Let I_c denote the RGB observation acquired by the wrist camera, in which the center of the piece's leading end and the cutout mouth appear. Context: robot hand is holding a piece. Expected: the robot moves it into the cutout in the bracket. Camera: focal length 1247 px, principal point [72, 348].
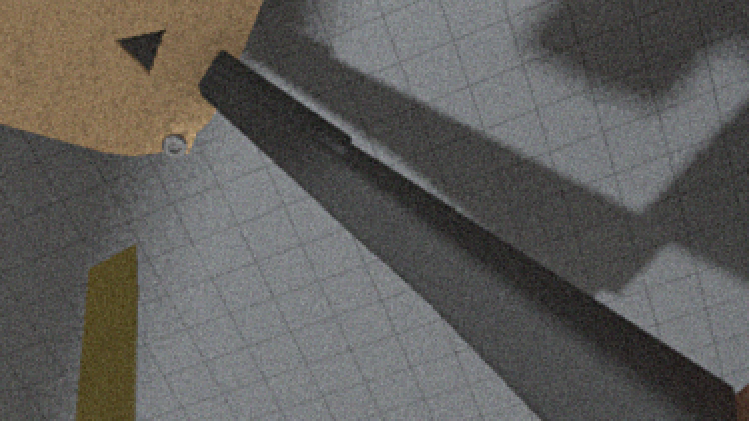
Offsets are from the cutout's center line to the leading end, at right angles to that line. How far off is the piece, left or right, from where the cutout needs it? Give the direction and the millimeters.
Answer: 2.5 mm left
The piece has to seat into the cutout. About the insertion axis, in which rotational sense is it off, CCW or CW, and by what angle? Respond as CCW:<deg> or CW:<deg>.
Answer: CCW:19
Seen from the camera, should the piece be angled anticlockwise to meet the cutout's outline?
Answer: No
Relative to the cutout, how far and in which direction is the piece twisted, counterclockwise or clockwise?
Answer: It's twisted 19° counterclockwise.
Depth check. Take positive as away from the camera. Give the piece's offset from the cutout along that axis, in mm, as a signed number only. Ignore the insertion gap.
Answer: +0.9
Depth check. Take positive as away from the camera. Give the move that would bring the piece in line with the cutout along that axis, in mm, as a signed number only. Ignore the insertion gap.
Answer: -0.9
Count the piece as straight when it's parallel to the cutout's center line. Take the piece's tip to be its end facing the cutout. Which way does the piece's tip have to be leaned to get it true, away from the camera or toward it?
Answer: Toward
